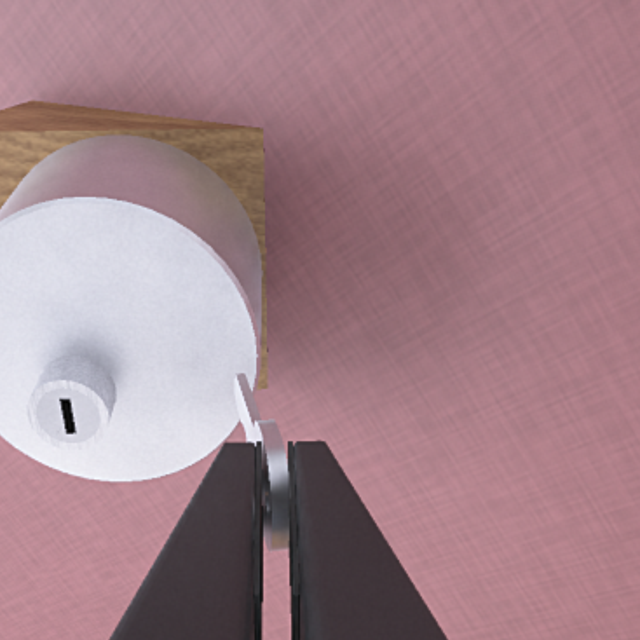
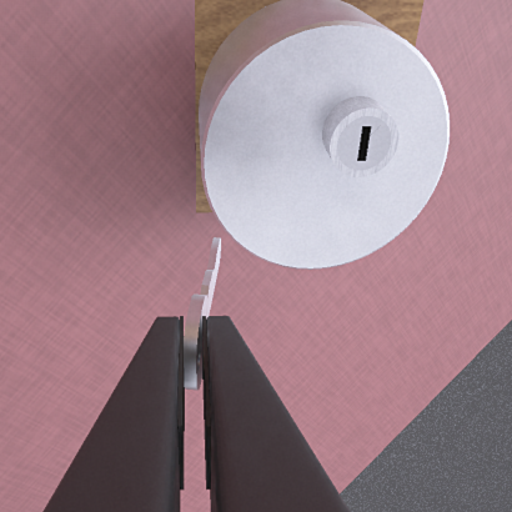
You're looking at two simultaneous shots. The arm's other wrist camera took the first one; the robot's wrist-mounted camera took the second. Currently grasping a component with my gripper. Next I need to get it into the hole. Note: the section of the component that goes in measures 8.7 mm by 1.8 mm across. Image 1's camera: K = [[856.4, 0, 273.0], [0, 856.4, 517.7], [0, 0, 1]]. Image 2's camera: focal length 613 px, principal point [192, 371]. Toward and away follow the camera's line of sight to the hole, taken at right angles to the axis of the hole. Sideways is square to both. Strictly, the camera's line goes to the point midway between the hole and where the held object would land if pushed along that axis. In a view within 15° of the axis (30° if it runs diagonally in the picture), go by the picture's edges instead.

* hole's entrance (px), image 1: [68, 416]
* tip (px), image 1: [239, 388]
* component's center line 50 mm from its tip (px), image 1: [280, 515]
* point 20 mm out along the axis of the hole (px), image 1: [50, 464]
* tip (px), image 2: [217, 241]
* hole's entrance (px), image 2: [364, 143]
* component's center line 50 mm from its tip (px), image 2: [189, 372]
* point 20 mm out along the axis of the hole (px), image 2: [382, 169]
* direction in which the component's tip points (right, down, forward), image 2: [0.15, -0.70, 0.70]
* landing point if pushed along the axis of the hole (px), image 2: [215, 209]
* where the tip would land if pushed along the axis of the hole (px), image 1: [241, 340]

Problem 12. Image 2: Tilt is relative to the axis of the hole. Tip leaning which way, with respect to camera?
Toward the camera.

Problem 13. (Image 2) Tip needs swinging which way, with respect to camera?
Away from the camera.

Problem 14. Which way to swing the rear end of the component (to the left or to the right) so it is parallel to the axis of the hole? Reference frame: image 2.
right

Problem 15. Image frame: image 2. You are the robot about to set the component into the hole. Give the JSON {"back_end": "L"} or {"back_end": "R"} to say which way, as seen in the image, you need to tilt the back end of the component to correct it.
{"back_end": "R"}

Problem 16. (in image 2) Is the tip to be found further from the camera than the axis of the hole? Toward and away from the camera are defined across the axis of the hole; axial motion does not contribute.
yes
